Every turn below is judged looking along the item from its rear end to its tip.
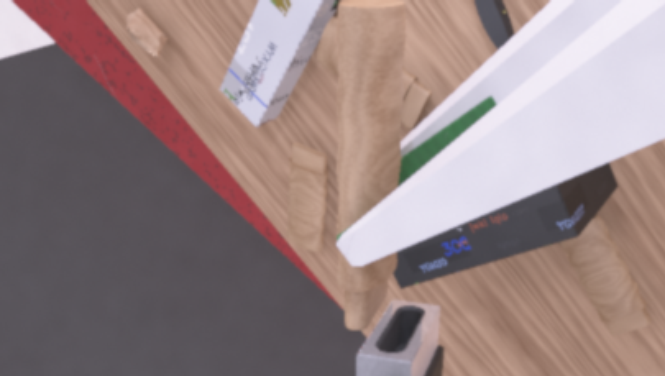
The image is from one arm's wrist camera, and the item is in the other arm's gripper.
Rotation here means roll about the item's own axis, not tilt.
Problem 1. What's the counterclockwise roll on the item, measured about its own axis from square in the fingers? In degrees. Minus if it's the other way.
-13
